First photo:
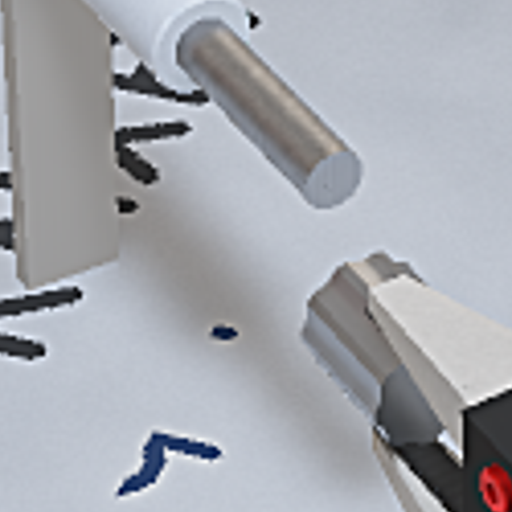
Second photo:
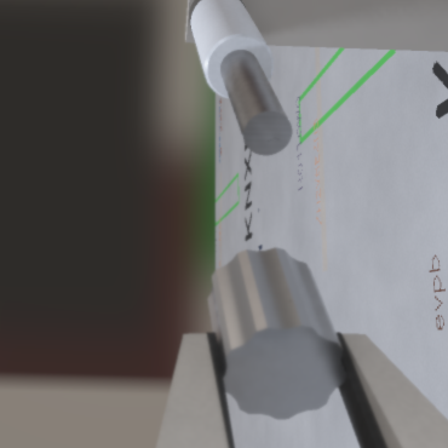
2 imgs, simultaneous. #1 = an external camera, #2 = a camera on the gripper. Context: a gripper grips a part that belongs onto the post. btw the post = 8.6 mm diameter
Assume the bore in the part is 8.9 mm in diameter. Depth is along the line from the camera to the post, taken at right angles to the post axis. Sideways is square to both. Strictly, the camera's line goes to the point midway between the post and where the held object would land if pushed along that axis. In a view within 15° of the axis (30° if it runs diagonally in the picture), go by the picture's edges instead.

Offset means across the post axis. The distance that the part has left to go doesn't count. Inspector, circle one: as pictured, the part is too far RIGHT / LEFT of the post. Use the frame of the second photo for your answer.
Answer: Left

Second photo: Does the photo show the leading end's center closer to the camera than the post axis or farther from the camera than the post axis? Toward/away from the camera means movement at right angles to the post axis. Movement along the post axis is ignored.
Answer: farther

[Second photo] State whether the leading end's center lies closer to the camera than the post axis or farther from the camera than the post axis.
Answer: farther
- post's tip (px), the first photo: [334, 180]
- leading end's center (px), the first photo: [356, 307]
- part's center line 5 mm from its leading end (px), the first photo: [378, 331]
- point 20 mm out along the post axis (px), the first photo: [416, 265]
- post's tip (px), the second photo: [267, 133]
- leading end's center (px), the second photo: [260, 290]
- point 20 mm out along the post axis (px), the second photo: [291, 188]
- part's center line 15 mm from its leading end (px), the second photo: [280, 361]
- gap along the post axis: 27.8 mm
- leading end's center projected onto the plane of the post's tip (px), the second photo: [235, 198]
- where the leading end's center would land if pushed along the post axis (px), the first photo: [243, 185]

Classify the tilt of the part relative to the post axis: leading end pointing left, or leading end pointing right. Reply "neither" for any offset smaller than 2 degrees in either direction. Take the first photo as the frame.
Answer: neither

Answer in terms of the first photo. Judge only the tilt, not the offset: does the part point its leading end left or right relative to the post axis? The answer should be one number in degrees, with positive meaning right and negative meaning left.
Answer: 0.0
